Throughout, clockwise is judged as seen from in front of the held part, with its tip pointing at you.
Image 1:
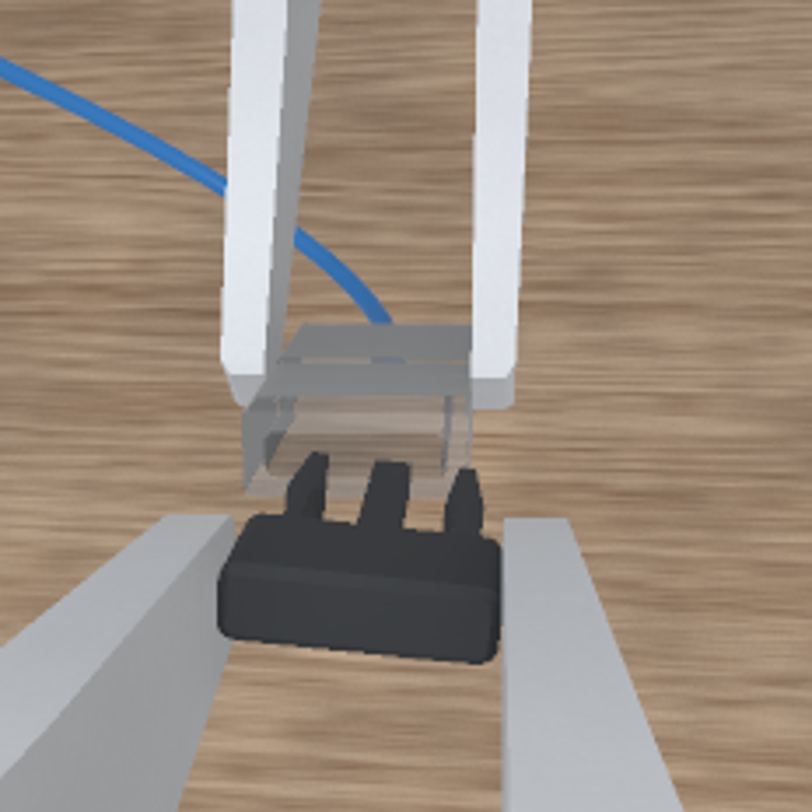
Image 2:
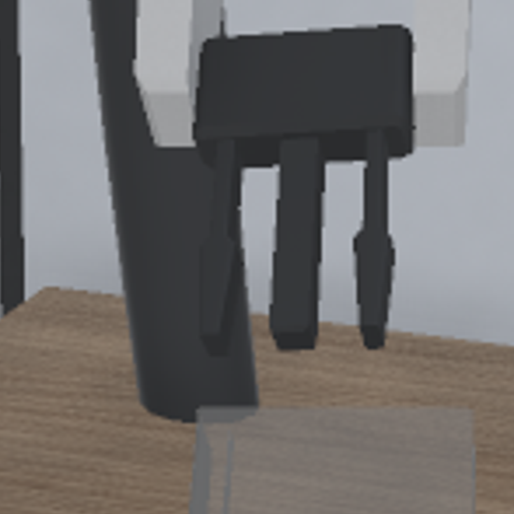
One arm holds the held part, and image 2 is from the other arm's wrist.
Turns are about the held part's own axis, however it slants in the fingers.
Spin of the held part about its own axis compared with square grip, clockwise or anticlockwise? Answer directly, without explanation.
anticlockwise
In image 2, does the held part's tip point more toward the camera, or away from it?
toward
